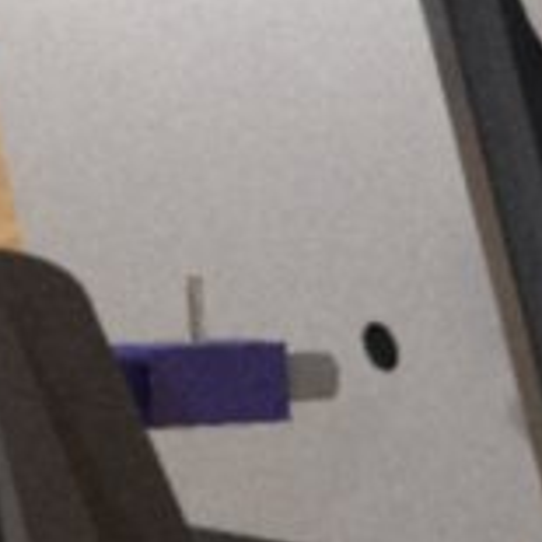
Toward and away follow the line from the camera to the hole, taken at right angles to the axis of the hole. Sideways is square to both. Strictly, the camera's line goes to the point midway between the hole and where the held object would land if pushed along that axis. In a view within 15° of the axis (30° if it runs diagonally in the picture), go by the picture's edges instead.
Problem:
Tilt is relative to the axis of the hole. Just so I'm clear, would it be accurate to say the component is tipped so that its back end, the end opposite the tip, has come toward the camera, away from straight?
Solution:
No
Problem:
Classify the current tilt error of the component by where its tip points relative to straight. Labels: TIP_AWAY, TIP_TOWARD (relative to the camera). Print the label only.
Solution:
TIP_TOWARD
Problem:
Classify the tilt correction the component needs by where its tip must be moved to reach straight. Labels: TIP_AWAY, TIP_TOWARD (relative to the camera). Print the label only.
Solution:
TIP_AWAY
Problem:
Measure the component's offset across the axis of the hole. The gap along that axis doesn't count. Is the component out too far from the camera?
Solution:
No
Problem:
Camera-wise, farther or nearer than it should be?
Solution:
Nearer
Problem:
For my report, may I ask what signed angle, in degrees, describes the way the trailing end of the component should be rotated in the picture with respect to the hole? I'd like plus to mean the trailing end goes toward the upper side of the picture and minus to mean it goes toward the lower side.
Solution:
-13°
